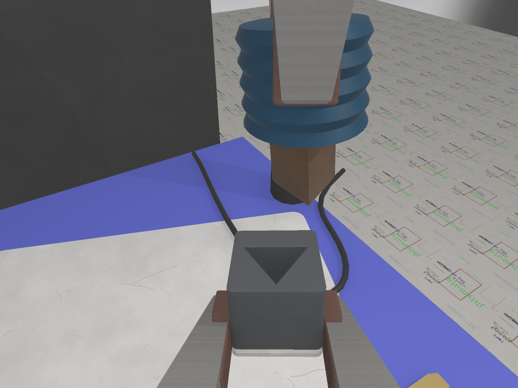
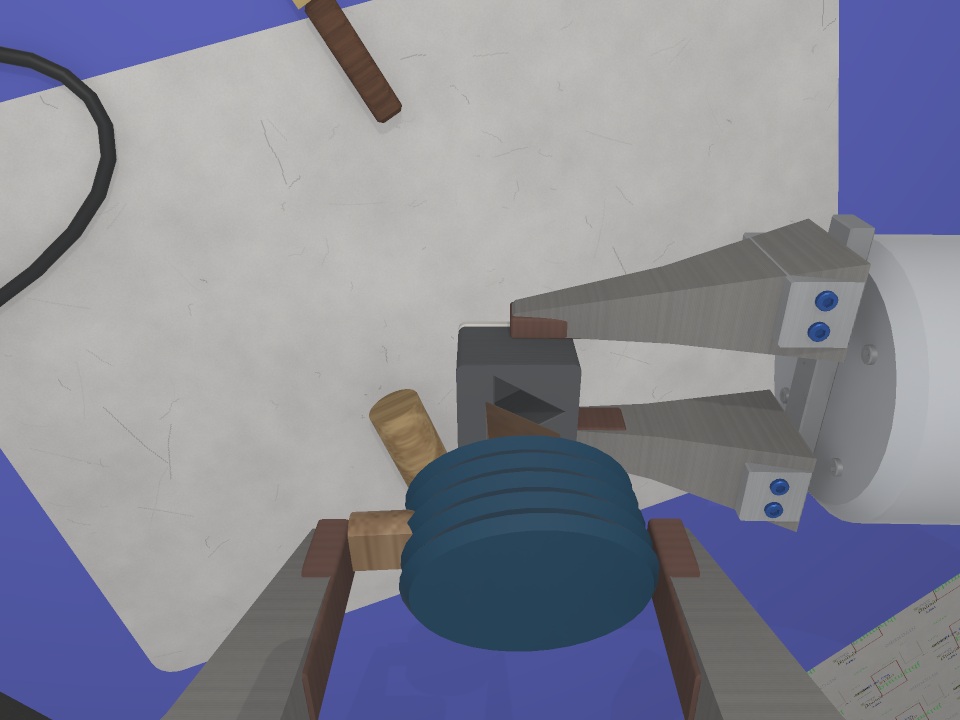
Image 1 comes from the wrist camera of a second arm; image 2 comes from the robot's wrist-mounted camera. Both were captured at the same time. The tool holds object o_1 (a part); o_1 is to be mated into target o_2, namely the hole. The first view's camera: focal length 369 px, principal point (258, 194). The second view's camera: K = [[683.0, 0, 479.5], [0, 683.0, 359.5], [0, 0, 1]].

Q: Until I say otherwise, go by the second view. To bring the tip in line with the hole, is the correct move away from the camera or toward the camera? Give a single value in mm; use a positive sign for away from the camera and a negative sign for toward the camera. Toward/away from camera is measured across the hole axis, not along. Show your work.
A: The second view: tip at (510, 434), hole at (517, 412)
The first view: tip at (305, 187), hole at (275, 257)
Let g be the gap along the axis, d the offset away from the second view's camera, and s the offset to the right in the second view
s ≈ -2.2 mm
In the second view it looks 4.6 mm out along the axis: 0.54 g + 0.84 d + 0.01 s = 4.6
In the first view it looks 20.0 mm out along the axis: 0.8 g - 0.05 d - 0.6 s = 20.0
Solving: g = 22.8 mm, d = -9.1 mm
=> 9.1

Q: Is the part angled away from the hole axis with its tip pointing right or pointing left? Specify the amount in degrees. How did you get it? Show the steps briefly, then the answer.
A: Tip at (510, 434)
30 mm back along its center line: (523, 532)
If it were straight, that would be at (517, 526)
The difference has a component of 5.8 px right
At about 5.45 px/mm, that's 5.8 / 5.45 = 1.1 mm
Its back end leans asin(1.1 / 30) = 2° that way, so its tip points left
=> Left, 2 degrees

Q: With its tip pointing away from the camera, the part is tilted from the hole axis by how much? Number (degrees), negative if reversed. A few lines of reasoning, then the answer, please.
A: If it were straight, the part would be seen about 34° from end-on
It's seen about 37° from end-on
Its back end leans 37 - 34 = 3° away from the camera, so its tip points toward the camera
=> -3

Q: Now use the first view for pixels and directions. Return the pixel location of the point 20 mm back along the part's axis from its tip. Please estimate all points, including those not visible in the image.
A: (303, 121)

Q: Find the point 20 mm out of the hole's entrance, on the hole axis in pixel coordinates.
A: (275, 201)

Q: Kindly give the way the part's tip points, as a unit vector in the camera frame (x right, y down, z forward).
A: [0.08, 0.87, 0.49]

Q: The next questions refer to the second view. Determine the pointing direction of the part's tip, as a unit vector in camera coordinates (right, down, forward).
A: [-0.04, -0.51, 0.86]

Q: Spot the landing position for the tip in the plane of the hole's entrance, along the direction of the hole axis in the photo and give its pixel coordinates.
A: (506, 383)

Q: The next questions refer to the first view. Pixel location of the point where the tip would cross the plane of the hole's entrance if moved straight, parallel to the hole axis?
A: (303, 251)

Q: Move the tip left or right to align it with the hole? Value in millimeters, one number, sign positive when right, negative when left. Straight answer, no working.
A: -8.7

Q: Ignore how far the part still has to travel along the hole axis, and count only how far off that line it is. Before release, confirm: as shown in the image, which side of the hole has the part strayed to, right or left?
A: Right
